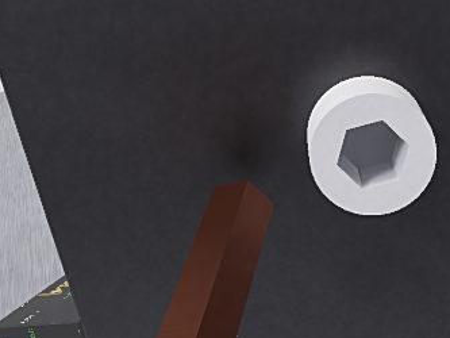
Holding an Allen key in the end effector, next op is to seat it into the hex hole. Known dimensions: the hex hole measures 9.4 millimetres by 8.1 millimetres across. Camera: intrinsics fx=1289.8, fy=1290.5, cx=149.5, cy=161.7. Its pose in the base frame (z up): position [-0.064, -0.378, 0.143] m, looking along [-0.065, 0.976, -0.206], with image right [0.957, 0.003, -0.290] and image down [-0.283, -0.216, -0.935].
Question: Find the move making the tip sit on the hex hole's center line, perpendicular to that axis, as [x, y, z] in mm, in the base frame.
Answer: [17.8, -1.7, 2.0]

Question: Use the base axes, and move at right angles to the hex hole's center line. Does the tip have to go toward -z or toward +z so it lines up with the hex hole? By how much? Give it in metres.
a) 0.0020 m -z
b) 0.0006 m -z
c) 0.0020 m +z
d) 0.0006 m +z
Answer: c

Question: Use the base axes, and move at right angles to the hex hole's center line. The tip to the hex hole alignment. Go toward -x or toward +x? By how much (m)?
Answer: +x, 0.0178 m

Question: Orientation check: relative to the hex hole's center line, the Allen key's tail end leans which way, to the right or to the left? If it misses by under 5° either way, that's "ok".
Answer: left

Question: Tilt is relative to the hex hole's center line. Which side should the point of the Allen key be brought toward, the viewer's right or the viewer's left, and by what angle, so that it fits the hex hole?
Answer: The viewer's left, 7°

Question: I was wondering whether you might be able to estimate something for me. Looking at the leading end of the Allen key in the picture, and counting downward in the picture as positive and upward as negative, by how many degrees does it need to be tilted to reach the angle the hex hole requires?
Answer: +12°

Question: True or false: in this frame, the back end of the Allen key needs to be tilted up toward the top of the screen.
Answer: True

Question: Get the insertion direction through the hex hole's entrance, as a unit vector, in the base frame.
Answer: [0.10, 1.00, 0.00]

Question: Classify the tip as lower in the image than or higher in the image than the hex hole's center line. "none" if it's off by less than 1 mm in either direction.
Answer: lower

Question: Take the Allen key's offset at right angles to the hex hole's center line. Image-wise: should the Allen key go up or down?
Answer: Up

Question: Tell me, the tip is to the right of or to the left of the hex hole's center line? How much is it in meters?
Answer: left, 0.0165 m

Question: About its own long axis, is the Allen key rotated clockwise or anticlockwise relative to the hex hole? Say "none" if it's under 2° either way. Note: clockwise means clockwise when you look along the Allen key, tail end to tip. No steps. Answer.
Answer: none

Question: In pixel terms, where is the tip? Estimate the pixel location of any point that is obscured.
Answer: (240, 208)

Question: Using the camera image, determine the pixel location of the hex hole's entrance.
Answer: (372, 155)

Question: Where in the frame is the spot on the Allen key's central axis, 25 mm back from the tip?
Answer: (206, 313)

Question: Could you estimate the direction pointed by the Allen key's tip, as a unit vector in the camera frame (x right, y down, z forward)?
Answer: [0.22, -0.44, 0.87]

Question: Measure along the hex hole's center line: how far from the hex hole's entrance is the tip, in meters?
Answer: Can't tell exactly when looking along the axis: roughly 0.0000 to 0.0130 m. A look from the side would settle it.

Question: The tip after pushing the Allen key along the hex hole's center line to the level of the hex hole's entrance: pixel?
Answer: (240, 206)
